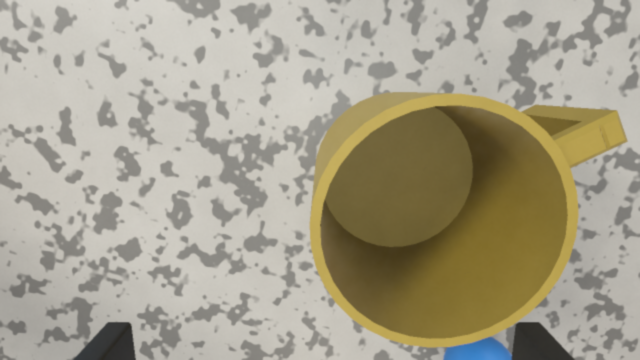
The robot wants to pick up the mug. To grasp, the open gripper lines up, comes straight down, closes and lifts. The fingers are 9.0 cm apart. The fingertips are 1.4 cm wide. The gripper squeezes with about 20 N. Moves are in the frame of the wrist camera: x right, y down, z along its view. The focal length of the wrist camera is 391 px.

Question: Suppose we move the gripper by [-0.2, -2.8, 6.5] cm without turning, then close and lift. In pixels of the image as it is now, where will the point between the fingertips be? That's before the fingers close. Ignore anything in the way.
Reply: [317, 213]

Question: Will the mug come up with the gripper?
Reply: Yes

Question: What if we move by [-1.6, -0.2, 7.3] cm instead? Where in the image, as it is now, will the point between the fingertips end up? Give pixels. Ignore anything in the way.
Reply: [284, 271]

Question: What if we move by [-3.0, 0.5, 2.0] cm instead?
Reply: [217, 338]

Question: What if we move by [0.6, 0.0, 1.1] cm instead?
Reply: [345, 334]
